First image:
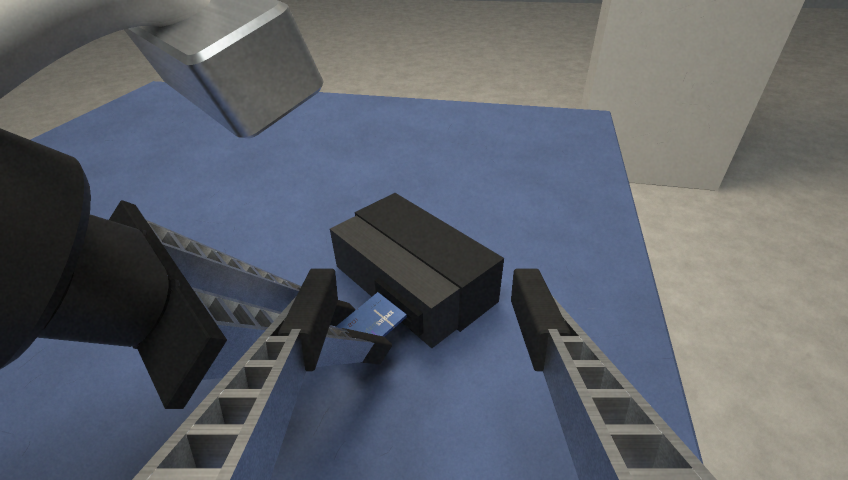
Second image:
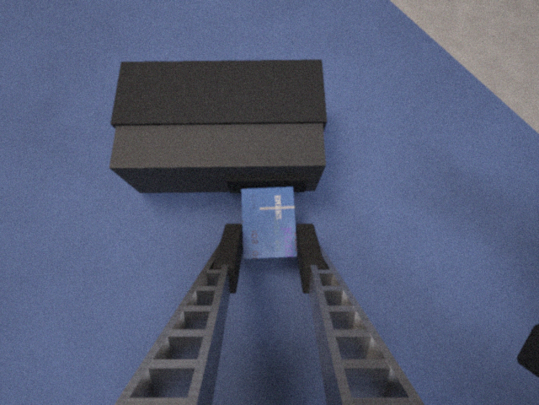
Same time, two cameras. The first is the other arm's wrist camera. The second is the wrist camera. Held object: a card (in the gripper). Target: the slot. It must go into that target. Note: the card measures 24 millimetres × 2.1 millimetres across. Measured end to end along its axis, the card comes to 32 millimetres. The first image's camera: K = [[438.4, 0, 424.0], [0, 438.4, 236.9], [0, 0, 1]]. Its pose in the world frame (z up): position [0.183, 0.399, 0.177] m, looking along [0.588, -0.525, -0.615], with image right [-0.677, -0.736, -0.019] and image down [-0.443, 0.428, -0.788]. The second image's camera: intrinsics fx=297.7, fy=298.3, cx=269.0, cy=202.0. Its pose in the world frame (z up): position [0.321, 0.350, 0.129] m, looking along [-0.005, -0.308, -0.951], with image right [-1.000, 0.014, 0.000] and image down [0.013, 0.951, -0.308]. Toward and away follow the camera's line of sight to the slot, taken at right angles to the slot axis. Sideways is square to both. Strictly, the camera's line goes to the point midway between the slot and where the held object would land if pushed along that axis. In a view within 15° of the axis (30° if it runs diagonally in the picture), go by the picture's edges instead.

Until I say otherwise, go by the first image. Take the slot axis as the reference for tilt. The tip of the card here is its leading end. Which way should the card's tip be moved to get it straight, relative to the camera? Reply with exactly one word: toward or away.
away
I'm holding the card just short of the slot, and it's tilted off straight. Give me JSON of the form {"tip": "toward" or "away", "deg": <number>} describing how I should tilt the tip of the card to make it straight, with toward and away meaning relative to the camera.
{"tip": "away", "deg": 6}
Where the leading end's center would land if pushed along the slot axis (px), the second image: (267, 183)
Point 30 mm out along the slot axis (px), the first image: (352, 336)
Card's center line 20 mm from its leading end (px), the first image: (364, 327)
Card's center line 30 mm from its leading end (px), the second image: (270, 253)
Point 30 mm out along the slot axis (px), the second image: (268, 249)
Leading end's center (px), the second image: (267, 188)
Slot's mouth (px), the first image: (396, 307)
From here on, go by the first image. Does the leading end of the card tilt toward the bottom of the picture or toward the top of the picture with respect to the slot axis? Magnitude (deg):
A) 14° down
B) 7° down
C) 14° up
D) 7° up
D
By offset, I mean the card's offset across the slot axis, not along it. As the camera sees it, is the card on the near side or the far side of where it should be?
the near side
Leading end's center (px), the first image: (392, 303)
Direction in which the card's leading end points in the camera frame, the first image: [0.70, -0.56, 0.44]
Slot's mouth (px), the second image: (267, 187)
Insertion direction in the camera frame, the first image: [0.74, -0.43, 0.52]
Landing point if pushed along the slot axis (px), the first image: (395, 301)
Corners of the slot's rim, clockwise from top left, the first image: (381, 293), (410, 317), (411, 322), (382, 297)
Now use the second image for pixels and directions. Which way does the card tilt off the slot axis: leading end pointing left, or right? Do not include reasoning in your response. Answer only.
Left
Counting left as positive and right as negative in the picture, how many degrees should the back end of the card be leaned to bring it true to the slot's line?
2°
